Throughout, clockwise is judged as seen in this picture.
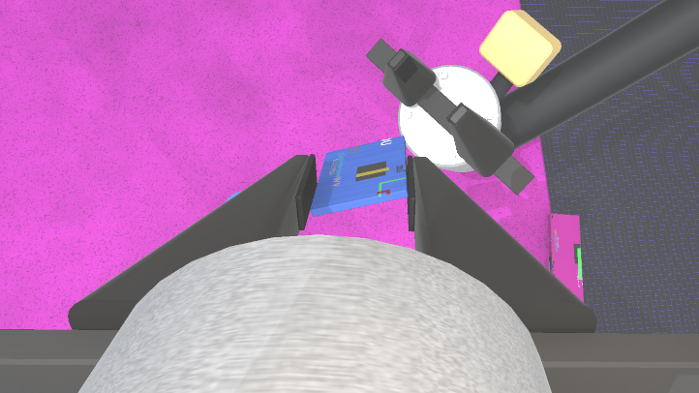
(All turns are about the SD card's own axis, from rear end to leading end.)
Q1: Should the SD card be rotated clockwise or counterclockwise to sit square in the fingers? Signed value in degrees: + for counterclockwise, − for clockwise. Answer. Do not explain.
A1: -14.7
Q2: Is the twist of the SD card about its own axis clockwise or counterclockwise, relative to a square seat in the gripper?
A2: Counterclockwise
